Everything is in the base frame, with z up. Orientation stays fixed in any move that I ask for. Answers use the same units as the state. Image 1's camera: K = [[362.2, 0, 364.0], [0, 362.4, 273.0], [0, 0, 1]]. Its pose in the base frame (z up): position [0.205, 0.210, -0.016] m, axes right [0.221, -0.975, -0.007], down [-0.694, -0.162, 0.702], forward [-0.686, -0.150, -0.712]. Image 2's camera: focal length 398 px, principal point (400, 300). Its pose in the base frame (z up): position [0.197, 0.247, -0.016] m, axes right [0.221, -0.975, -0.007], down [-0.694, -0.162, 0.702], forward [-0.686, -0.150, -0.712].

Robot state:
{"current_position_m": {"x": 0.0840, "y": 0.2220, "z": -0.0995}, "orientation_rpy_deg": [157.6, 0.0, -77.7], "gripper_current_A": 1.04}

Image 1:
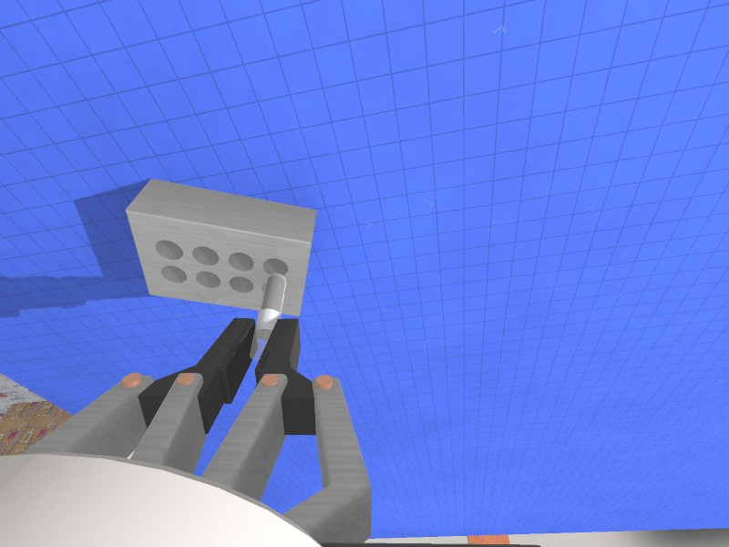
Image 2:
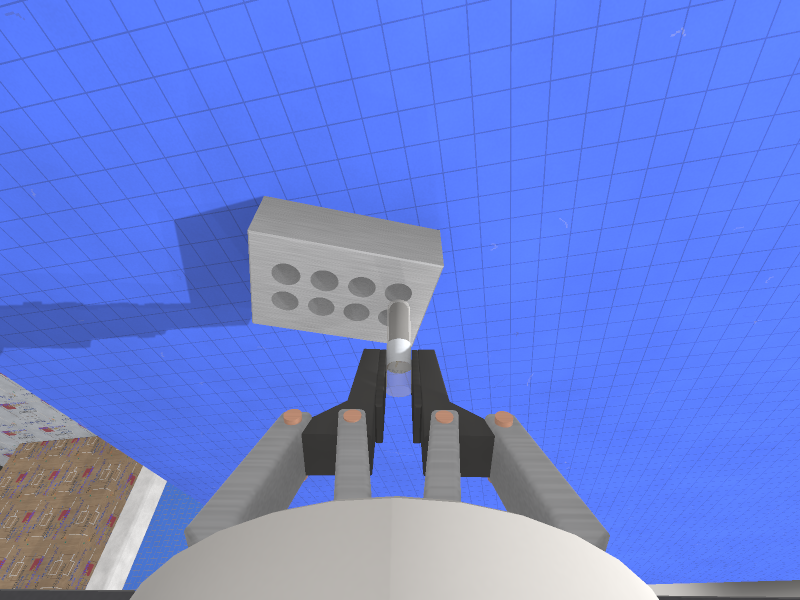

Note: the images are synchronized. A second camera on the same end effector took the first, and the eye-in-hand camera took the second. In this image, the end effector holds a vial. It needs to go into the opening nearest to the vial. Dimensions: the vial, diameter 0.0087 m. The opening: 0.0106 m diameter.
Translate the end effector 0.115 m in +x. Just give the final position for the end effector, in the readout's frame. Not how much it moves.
{"x": 0.1990, "y": 0.2220, "z": -0.0995}
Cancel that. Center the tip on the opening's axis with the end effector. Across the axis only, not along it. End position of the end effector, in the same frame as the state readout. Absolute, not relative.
{"x": 0.0881, "y": 0.2231, "z": -0.0995}
